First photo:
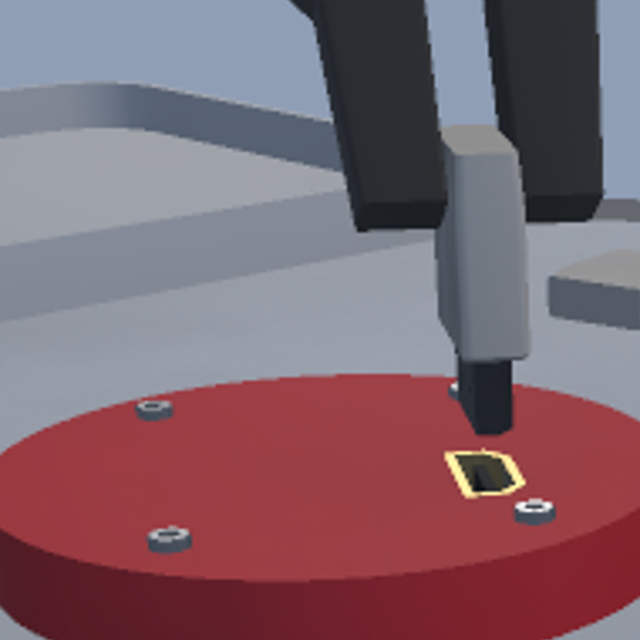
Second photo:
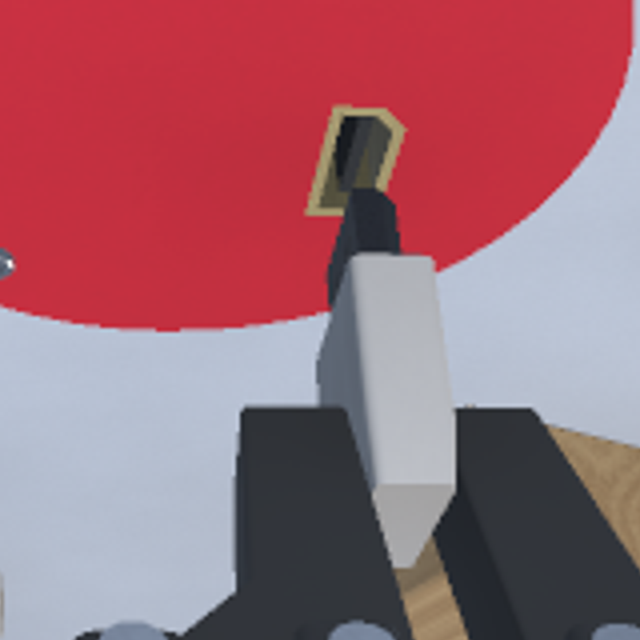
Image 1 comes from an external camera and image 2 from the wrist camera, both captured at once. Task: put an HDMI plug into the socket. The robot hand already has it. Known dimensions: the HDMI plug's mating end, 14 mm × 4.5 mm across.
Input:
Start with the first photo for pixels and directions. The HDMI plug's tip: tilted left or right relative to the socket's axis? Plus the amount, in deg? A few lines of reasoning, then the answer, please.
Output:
Tip at x=487, y=418
30 mm back along its center line: x=474, y=147
If it were straight, that would be at x=474, y=147
The difference has a component of 0.0 px left
At about 9.42 px/mm, that's 0.0 / 9.42 = 0.0 mm
Its tail end leans asin(0.0 / 30) = 0° that way
Final answer: 0°
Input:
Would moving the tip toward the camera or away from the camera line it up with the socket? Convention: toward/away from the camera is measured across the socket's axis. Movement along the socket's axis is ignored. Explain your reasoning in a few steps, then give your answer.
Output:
The first photo: tip at x=487, y=418, socket at x=486, y=472
The second photo: tip at x=361, y=231, socket at x=356, y=164
Let g be the gap along the axis, d the offset away from the first photo's camera, and s the offset to the right in the first photo
s ≈ 0.4 mm
In the first photo it looks 6.0 mm out along the axis: 0.95 g + 0.3 d = 6.0
In the second photo it looks 6.4 mm out along the axis: 0.8 g - 0.56 d + 0.23 s = 6.4
Solving: g = 6.8 mm, d = -1.5 mm
Final answer: away
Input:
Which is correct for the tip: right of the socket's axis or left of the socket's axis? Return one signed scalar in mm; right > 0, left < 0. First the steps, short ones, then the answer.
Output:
Tip at x=487, y=418, socket at x=486, y=472
Gap along the axis ≈ 6.8 mm
Pushed straight in, it lands at x=489, y=476
Its miss has a component of 3.6 px right
Scale that way ≈ 8.84 px/mm
Offset = 3.6 / 8.84 = 0.4 mm
Final answer: 0.4
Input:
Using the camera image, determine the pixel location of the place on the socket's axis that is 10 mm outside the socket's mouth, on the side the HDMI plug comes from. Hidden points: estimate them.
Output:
x=482, y=387
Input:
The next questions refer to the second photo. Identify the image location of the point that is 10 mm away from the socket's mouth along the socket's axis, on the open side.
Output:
x=365, y=249
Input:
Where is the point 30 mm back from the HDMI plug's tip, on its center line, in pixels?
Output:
x=394, y=519
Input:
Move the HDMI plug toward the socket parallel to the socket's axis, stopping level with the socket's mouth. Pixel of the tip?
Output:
x=354, y=174
